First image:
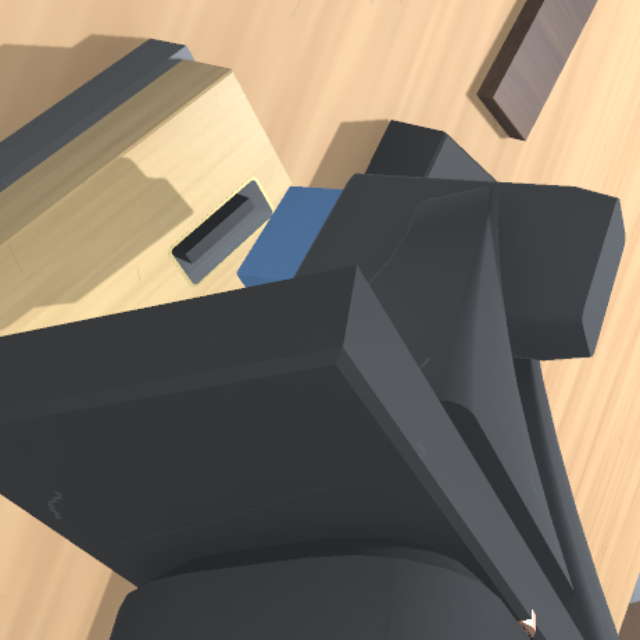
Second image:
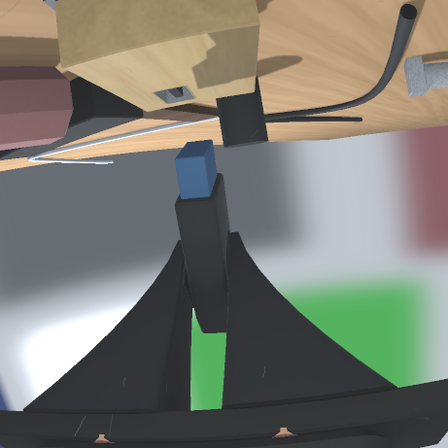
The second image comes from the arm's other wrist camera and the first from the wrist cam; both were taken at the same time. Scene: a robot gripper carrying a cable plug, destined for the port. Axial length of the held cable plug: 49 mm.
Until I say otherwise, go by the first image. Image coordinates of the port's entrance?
(224, 231)
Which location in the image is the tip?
(273, 243)
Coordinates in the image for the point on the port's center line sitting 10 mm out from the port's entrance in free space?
(265, 247)
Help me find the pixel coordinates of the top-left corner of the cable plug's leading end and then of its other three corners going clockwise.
(289, 184), (308, 217), (256, 305), (234, 273)
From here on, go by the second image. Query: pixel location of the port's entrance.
(175, 95)
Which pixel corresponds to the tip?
(194, 148)
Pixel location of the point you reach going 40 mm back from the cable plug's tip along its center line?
(215, 285)
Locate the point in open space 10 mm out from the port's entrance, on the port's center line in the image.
(181, 134)
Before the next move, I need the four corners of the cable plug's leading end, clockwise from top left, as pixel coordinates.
(186, 141), (212, 139), (204, 155), (173, 159)
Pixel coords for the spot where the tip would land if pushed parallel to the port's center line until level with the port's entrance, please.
(185, 93)
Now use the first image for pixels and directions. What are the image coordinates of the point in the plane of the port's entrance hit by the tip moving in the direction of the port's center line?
(213, 221)
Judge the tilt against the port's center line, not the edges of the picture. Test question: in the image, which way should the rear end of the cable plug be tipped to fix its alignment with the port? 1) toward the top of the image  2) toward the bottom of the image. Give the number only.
2
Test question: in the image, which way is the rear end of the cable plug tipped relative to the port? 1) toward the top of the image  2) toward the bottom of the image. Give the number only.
1
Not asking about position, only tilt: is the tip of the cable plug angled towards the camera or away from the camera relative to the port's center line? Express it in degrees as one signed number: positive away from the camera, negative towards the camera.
-12
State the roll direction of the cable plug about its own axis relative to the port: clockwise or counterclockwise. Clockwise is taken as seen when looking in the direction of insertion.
Counterclockwise
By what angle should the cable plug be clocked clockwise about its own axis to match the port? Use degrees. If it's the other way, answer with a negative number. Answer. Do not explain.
+4
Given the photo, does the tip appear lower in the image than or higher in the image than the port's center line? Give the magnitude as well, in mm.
Higher, 1 mm
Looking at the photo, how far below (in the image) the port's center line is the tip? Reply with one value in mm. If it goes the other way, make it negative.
-1
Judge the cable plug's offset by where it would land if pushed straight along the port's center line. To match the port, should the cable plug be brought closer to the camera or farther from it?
Farther
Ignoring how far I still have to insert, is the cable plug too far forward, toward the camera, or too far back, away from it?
It's too far forward.
